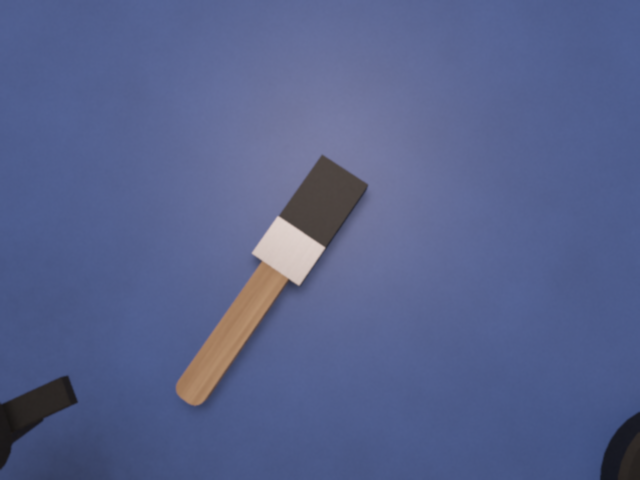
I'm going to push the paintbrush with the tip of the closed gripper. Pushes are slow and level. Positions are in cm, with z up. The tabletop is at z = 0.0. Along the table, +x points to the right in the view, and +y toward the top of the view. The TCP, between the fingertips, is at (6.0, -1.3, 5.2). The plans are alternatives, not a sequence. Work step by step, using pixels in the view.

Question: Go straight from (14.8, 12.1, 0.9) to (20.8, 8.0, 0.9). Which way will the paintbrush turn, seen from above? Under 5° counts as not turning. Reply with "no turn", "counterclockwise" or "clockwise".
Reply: Center of mass: (277, 268)
Path: (239, 172) to (340, 239)
Looking along the push, its line passes 3.4 cm left of the center of mass.
Pushing on the left turns it clockwise.
Answer: clockwise

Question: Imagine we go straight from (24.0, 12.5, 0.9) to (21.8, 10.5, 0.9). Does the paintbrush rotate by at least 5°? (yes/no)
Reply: Center of mass: (277, 268)
Path: (393, 165) to (356, 198)
Looking along the push, its line passes 0.1 cm left of the center of mass.
That leaves almost no lever to turn it.
Answer: no

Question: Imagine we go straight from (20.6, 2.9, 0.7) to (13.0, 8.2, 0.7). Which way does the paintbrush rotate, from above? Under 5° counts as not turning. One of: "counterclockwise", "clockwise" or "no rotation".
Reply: Center of mass: (277, 268)
Path: (338, 329) to (205, 238)
Looking along the push, its line passes 0.9 cm left of the center of mass.
Pushing on the left turns it clockwise.
Answer: clockwise

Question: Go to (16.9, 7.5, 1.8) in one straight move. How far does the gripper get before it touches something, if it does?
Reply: Path of the gripper's tip: (28, 423) to (271, 246)
Height above the table: 5.2 cm to 1.8 cm
Nothing is in the way.
Answer: All the way

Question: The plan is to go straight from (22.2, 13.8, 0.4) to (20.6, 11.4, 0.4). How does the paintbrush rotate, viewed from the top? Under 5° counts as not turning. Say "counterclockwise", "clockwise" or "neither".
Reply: Center of mass: (277, 268)
Path: (363, 147) to (336, 185)
The line of the push goes through the center of mass.
That leaves almost no lever to turn it.
Answer: neither
